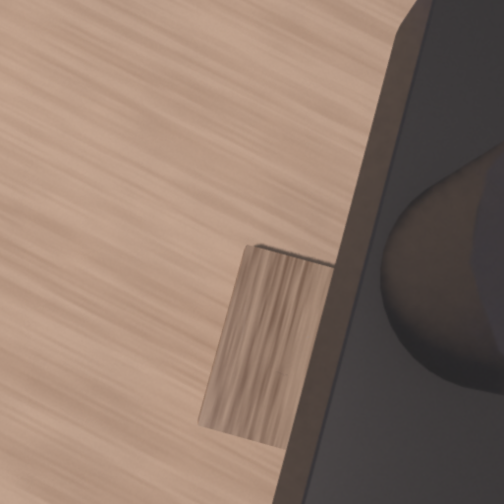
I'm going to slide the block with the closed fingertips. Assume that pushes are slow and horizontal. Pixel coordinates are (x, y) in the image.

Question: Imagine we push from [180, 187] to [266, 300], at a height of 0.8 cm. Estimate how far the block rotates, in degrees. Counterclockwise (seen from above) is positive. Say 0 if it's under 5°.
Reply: -19
